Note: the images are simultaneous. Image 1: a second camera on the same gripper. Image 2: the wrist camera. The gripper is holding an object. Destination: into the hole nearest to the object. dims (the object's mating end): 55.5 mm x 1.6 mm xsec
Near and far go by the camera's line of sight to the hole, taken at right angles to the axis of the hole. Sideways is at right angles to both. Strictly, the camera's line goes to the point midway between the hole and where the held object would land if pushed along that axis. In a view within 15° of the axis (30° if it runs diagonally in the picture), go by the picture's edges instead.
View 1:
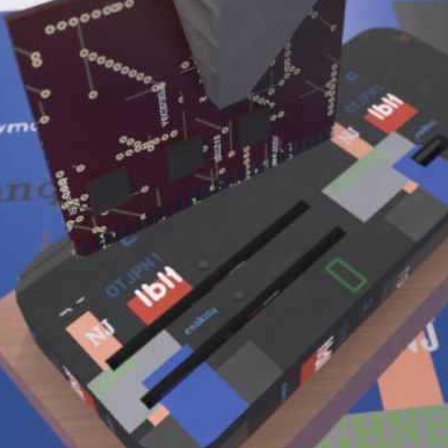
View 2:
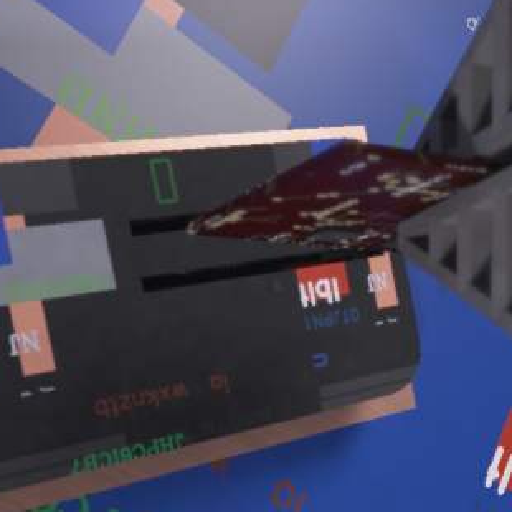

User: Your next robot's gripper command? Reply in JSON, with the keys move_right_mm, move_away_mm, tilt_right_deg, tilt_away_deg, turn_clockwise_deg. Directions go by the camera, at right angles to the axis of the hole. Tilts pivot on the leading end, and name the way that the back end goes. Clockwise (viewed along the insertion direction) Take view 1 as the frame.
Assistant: {"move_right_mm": -0.7, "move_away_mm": -1.1, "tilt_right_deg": 0, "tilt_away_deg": -2, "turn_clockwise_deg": -12}
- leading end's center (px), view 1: [213, 192]
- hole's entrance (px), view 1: [216, 277]
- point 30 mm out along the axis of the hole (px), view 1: [209, 187]
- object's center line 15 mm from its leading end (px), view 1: [209, 134]
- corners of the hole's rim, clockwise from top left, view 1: [104, 361], [301, 199], [311, 206], [113, 371]
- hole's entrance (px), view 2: [272, 265]
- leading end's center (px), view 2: [335, 243]
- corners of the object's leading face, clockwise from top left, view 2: [190, 225], [458, 250], [458, 259], [190, 234]
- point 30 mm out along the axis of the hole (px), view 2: [350, 236]
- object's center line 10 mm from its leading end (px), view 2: [366, 233]
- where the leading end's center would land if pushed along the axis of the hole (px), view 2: [266, 268]
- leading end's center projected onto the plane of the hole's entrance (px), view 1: [220, 272]
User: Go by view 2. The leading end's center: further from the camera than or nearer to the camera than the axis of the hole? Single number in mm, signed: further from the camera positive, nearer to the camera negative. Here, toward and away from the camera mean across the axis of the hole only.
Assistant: -1.3
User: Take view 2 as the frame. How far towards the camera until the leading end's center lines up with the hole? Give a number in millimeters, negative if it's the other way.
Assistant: -1.3
